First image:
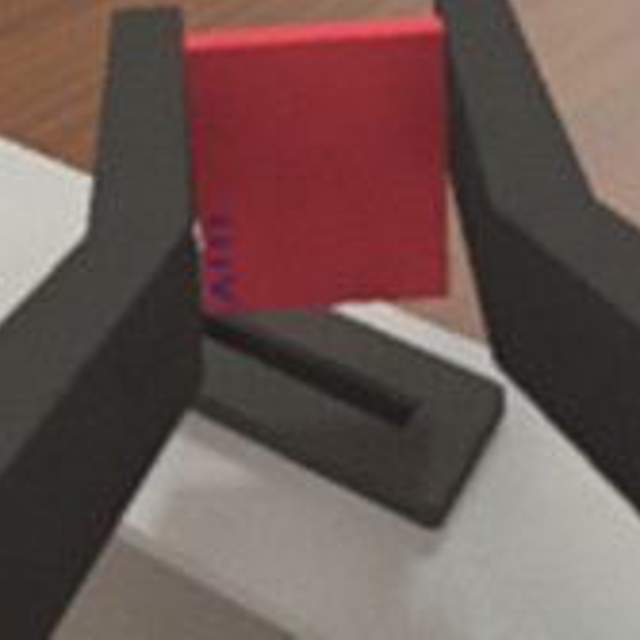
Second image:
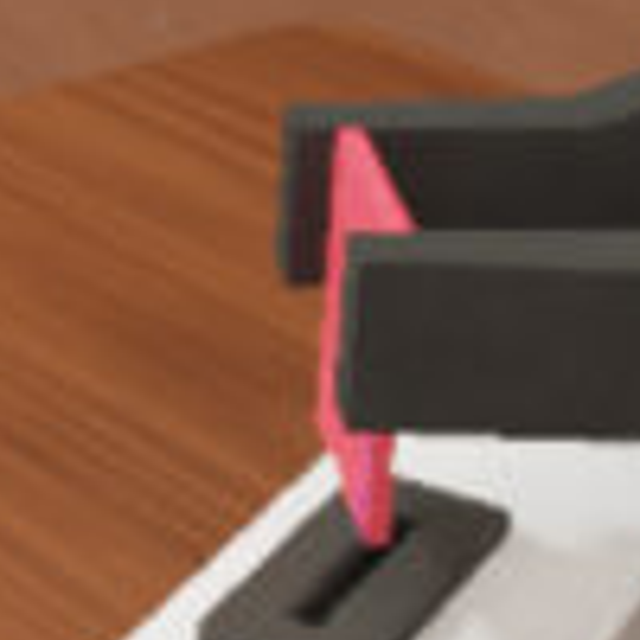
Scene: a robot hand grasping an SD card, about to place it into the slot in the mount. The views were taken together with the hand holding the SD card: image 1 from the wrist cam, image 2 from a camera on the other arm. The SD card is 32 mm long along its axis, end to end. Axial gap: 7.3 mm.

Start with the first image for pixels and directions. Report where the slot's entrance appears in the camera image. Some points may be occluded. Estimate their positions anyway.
[297, 363]
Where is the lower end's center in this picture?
[327, 299]
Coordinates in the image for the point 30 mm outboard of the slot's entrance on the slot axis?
[282, 119]
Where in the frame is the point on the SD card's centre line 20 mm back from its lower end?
[318, 136]
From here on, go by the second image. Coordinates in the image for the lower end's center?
[350, 480]
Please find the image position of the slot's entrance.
[358, 563]
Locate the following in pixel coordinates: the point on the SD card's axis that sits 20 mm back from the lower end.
[365, 294]
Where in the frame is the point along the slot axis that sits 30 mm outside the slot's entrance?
[381, 283]
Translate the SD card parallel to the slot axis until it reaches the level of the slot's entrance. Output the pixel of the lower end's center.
[345, 545]
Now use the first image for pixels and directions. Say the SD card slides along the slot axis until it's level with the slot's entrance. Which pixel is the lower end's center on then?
[330, 356]
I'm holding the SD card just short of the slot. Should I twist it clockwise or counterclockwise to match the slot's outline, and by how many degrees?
Clockwise, 35 degrees.
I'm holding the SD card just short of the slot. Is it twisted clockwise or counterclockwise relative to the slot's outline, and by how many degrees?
Counterclockwise, 35 degrees.
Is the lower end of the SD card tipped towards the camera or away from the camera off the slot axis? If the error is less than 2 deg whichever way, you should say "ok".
ok
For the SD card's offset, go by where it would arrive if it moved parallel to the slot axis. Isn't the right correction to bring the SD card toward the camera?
Yes
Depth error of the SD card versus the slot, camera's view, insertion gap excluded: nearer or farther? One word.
farther
